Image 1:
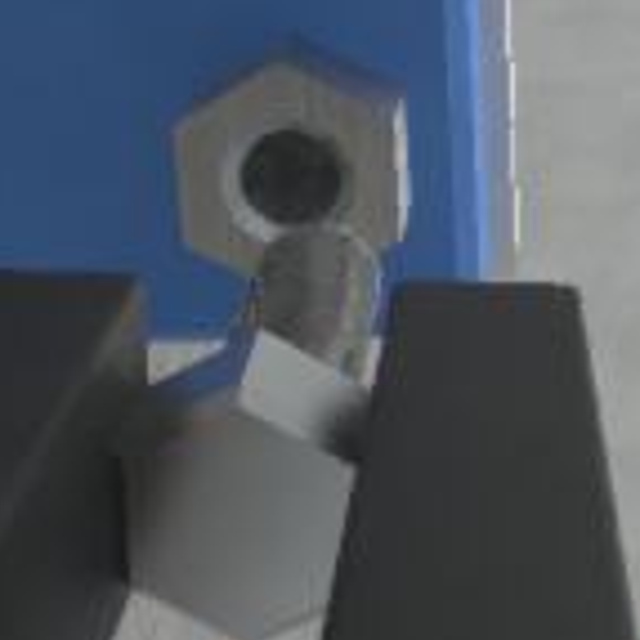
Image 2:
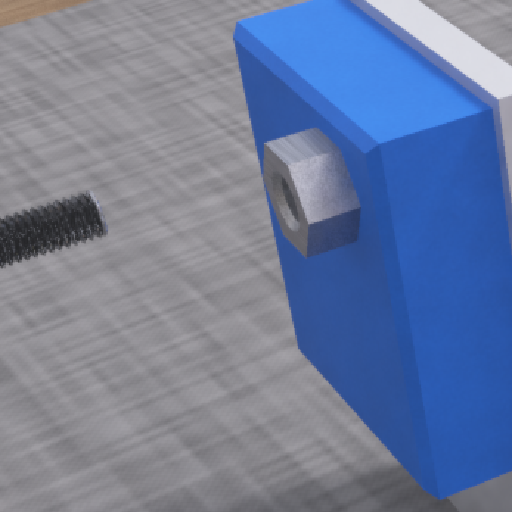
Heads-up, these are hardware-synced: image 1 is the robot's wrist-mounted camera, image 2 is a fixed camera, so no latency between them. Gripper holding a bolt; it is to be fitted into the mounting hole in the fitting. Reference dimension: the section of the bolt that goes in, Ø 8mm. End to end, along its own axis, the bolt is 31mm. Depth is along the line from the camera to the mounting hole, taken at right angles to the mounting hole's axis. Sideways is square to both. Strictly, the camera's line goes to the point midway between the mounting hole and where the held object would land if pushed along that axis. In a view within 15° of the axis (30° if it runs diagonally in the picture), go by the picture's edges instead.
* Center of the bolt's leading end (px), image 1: (320, 278)
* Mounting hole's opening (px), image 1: (288, 183)
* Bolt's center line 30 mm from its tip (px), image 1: (246, 515)
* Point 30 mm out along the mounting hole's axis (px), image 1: (225, 338)
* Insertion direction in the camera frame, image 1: [-0.01, -0.33, 0.94]
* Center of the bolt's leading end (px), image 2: (98, 212)
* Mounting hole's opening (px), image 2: (285, 200)
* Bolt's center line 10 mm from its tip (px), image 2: (36, 232)
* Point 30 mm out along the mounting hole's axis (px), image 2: (108, 257)
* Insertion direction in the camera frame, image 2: [0.84, -0.34, 0.42]
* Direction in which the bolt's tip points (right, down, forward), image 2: [0.84, -0.34, 0.42]
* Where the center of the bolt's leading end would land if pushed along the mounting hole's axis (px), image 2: (270, 159)
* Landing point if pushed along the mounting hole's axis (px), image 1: (363, 138)
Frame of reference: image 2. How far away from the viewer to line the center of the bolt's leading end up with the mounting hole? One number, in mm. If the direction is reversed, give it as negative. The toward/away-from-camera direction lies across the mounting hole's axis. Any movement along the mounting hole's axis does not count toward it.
-0.3
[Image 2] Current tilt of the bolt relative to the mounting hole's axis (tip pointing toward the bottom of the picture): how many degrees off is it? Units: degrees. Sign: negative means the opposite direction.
0
